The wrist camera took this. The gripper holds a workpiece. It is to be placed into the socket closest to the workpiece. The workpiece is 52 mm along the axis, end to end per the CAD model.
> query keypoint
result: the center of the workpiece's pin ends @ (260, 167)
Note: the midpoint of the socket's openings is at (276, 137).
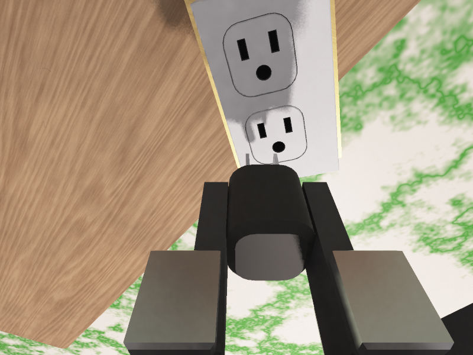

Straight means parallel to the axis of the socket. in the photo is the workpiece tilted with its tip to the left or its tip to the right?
left
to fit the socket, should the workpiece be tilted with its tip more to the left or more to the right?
right
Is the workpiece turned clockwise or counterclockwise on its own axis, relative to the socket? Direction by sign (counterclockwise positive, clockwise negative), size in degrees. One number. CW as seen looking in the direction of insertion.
-15
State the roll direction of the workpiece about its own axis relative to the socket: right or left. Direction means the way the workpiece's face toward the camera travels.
Right
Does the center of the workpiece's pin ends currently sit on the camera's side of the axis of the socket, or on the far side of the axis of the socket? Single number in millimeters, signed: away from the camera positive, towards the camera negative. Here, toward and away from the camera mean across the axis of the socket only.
7.7
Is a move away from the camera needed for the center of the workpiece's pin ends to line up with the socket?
No
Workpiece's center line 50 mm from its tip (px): (269, 254)
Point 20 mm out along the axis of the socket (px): (279, 159)
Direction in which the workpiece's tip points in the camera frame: [0.00, -0.61, 0.79]
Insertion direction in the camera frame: [0.04, -0.61, 0.79]
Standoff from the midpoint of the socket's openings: 13.9 mm
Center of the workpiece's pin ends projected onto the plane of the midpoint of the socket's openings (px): (259, 152)
